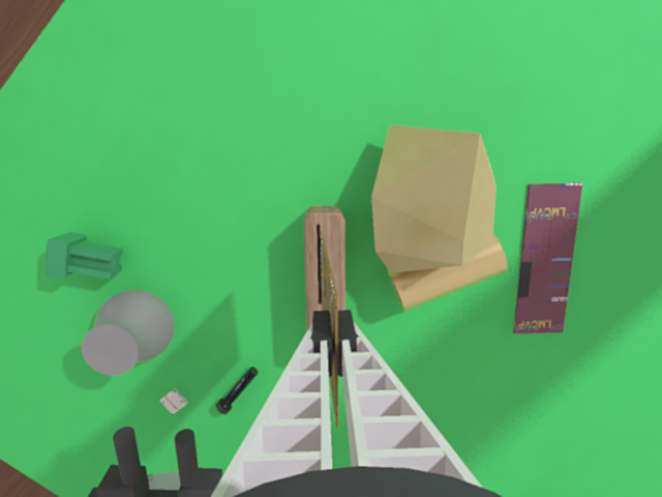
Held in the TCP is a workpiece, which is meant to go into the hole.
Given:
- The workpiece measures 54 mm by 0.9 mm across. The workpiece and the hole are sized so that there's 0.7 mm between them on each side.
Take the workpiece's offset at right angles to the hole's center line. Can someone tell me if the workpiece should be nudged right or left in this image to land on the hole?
It should be nudged left.
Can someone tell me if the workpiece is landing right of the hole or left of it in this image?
It's landing right of it.
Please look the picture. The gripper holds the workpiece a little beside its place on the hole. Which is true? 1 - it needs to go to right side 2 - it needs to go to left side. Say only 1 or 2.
2
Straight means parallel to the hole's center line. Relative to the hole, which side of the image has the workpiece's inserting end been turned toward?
Left
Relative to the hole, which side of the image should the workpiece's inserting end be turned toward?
Right
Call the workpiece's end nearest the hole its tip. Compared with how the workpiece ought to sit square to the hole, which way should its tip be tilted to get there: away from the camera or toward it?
Away from the camera
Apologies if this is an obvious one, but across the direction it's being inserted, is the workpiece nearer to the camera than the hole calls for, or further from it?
nearer
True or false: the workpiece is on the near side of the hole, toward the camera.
True
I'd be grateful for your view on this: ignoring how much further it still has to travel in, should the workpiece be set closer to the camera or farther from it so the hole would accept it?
farther
